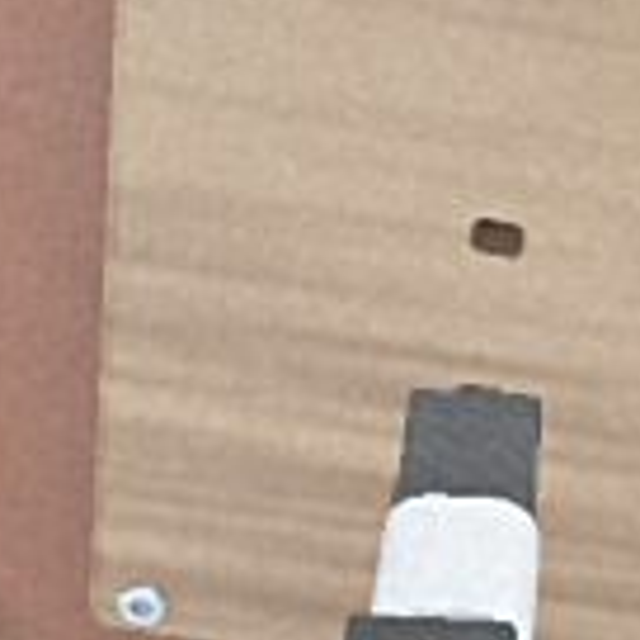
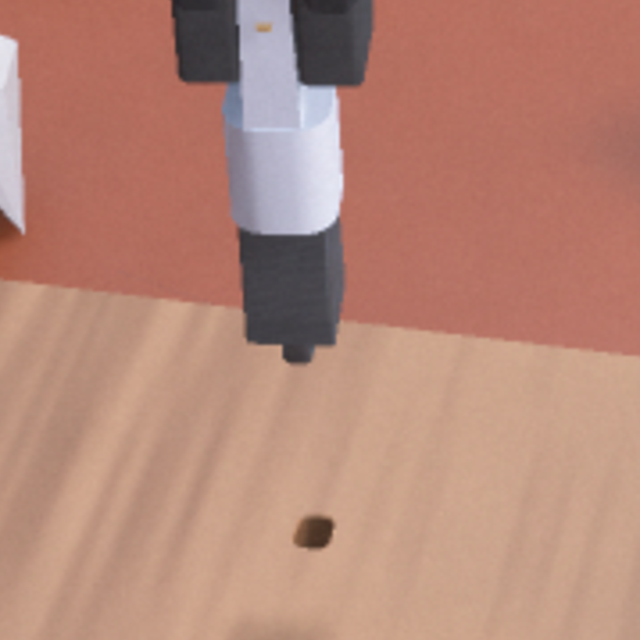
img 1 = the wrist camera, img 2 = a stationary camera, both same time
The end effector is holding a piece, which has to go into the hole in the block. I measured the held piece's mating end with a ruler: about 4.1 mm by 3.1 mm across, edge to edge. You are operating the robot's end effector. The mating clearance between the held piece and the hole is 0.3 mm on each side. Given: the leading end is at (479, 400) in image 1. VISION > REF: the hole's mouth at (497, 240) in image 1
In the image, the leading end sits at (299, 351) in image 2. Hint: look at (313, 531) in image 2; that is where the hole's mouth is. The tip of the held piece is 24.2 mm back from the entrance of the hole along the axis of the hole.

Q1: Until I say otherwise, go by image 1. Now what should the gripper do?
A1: Twist the piece 7° clockwise, as seen from its back end. Then guide it straight in.
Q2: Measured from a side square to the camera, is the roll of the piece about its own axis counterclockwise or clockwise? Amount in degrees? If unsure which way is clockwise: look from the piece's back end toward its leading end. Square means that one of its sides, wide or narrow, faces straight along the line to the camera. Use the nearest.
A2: Can't tell exactly from this view: probably between 16° clockwise and 12° counterclockwise. I'd look again from closer, or from another side.
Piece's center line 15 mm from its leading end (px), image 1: (465, 515)
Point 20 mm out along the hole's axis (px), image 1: (482, 369)
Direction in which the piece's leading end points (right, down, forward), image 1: [0.00, -0.62, 0.78]
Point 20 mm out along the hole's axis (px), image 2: (302, 383)
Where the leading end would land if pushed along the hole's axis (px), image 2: (313, 531)
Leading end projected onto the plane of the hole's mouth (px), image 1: (497, 240)
